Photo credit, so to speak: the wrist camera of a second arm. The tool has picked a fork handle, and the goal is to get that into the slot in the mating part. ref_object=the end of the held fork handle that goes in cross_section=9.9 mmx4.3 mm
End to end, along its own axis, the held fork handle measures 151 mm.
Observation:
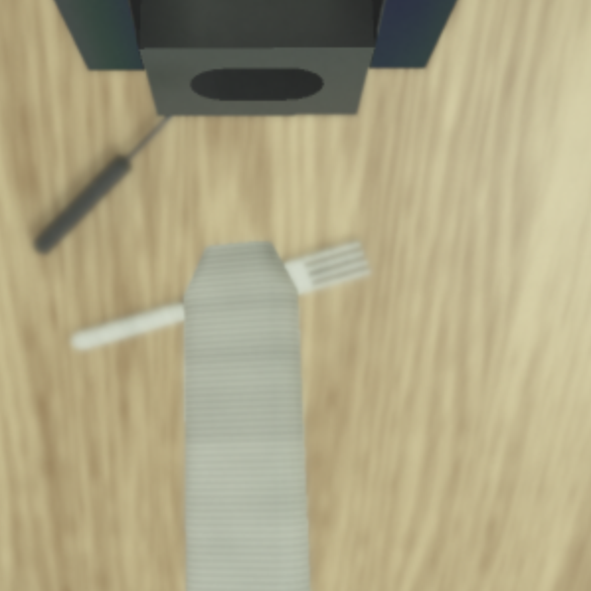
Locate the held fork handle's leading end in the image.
[238, 245]
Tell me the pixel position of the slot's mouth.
[256, 85]
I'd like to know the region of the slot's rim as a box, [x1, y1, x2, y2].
[190, 68, 323, 100]
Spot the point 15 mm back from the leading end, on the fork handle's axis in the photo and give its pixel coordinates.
[243, 429]
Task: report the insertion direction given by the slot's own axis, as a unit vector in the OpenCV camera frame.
[0.00, -0.95, 0.32]
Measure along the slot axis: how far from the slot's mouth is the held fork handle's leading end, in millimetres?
16.6 mm
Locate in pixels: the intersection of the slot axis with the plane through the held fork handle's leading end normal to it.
[258, 256]
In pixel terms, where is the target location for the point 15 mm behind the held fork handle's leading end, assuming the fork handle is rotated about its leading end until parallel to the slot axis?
[238, 428]
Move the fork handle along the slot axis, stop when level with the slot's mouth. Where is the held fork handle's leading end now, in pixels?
[238, 68]
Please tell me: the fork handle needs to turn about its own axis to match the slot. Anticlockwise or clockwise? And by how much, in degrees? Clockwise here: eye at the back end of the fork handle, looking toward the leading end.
18 degrees clockwise
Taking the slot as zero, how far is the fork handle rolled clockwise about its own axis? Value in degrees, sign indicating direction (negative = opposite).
-18
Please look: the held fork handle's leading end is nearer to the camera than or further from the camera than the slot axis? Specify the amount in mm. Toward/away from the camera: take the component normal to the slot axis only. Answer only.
3.5 mm nearer
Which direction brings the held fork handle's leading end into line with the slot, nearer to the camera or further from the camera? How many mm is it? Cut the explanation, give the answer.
3.5 mm further
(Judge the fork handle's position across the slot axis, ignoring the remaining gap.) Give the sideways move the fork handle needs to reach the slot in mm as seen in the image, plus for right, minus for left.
+1.7 mm
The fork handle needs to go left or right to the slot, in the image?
Right
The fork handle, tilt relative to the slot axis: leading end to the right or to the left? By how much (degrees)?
1 degree left
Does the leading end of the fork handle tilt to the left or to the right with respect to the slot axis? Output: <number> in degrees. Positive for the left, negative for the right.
1
